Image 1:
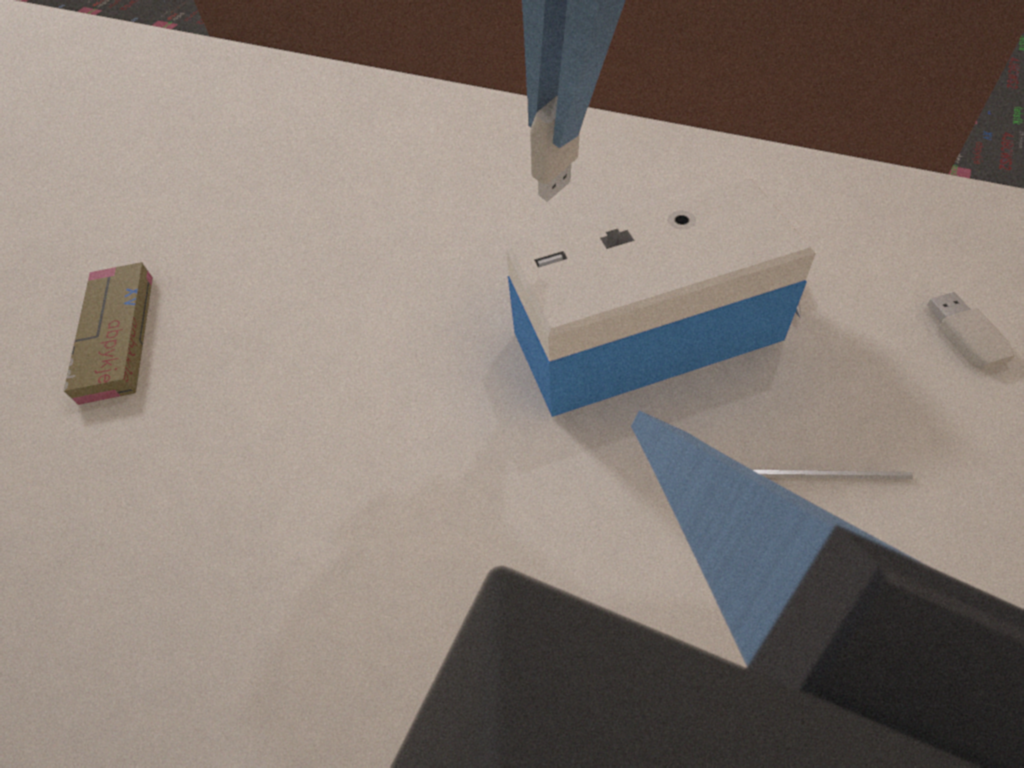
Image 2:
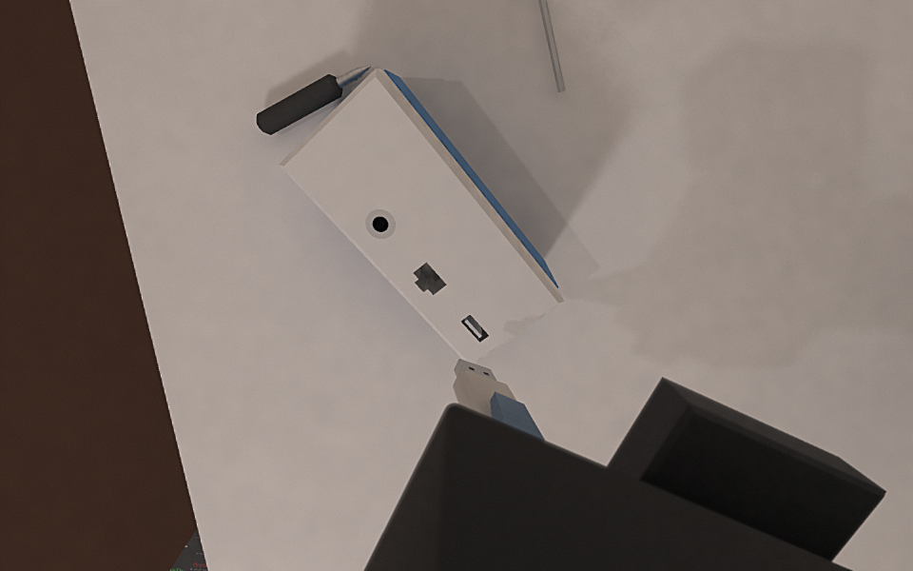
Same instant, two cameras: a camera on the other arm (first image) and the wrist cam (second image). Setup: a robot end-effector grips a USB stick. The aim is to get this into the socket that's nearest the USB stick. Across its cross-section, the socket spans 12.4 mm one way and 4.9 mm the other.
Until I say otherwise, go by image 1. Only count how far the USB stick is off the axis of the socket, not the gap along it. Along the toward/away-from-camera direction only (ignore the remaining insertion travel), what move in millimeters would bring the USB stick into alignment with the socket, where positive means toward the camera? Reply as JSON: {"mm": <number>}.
{"mm": 1}
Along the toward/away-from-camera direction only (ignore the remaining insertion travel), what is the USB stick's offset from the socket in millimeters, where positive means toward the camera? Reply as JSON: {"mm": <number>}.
{"mm": -1}
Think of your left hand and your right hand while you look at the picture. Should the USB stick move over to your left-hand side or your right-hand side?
It should move over to the left-hand side.
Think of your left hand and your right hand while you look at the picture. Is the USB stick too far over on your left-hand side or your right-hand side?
It's too far over on the right-hand side.
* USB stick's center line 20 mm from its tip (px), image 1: (555, 149)
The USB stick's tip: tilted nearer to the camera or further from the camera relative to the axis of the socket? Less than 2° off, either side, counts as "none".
further
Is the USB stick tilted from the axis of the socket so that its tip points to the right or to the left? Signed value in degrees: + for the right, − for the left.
-2
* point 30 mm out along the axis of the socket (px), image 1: (548, 197)
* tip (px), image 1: (554, 188)
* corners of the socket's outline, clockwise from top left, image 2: (460, 321), (470, 314), (489, 335), (479, 342)
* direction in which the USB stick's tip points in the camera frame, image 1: [0.05, 0.38, 0.92]
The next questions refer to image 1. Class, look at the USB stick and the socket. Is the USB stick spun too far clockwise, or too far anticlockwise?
anticlockwise
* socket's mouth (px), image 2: (475, 328)
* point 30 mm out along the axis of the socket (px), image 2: (476, 369)
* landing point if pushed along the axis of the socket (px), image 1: (556, 257)
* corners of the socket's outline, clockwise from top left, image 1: (533, 259), (563, 250), (568, 258), (537, 267)
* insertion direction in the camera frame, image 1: [0.08, 0.58, 0.81]
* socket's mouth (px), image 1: (550, 259)
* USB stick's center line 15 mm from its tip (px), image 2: (482, 391)
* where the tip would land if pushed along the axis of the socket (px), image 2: (471, 324)
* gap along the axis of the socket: 33 mm
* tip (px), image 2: (472, 369)
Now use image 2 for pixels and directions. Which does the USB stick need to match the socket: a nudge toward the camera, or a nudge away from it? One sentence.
It needs a nudge away from the camera.
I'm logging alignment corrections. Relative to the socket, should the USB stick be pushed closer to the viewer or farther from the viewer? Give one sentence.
It should be pushed farther from the viewer.
